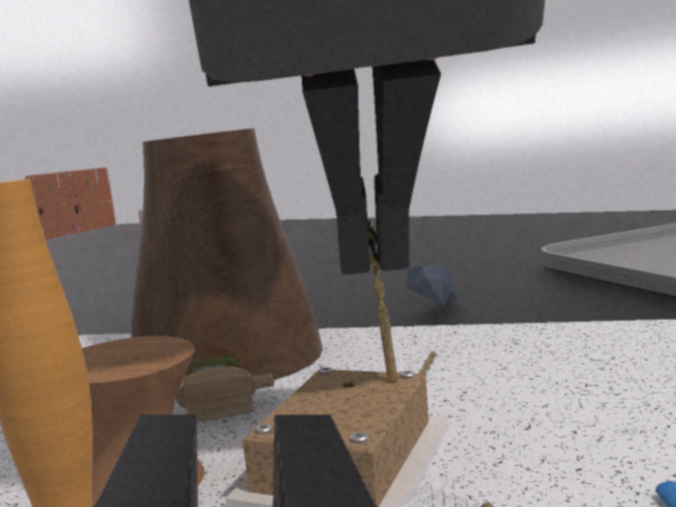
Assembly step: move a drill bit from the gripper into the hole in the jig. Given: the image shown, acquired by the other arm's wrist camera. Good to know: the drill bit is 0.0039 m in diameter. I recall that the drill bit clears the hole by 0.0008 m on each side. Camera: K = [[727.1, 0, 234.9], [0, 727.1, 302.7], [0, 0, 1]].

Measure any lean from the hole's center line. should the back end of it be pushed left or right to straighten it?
right
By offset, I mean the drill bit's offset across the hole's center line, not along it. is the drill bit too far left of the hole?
no
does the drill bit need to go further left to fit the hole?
yes
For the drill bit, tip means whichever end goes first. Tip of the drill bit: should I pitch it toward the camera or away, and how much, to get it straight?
Away, 7°
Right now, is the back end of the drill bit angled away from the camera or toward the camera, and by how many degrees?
Away from the camera, 7 degrees
